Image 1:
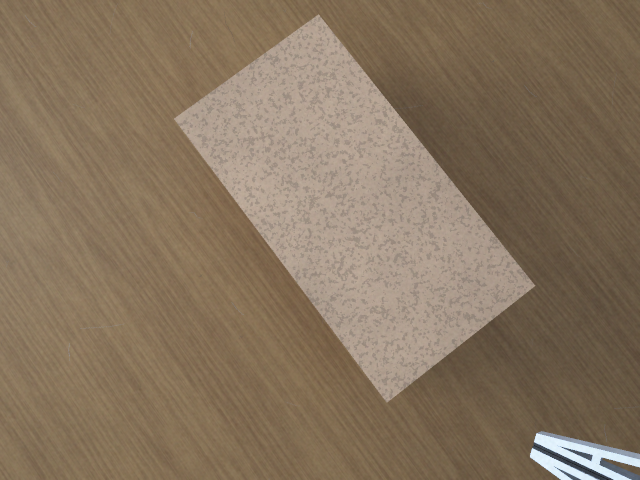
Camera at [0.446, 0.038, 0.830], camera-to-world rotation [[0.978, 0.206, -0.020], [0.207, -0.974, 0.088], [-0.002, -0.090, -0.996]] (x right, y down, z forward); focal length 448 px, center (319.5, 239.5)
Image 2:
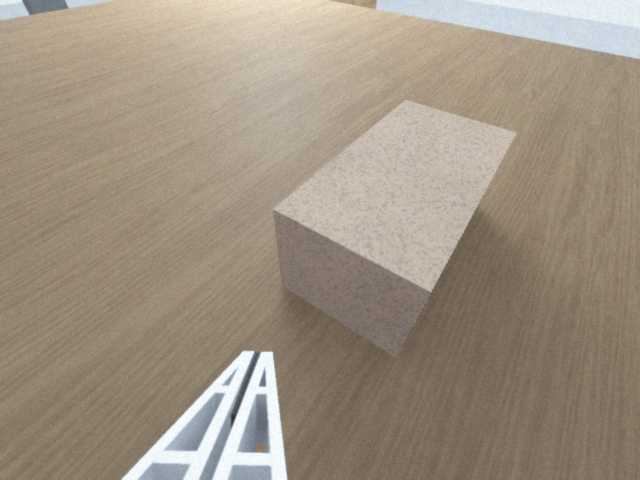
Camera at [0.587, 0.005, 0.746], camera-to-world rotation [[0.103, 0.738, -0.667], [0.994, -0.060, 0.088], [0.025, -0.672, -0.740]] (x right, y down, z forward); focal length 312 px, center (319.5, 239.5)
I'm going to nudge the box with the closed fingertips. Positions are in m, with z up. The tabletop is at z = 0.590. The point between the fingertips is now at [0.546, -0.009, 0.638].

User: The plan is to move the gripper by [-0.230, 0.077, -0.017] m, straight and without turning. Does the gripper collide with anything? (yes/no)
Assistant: yes

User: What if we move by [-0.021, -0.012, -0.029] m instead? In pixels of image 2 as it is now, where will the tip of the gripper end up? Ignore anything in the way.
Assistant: [239, 346]

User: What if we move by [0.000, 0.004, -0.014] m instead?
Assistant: [274, 380]

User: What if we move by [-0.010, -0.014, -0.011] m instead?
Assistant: [225, 356]

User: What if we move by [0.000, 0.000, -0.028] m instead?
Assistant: [266, 393]

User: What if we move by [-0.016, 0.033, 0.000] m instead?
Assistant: [348, 318]

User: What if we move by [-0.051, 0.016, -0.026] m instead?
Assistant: [298, 284]

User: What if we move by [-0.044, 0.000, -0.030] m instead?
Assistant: [267, 302]
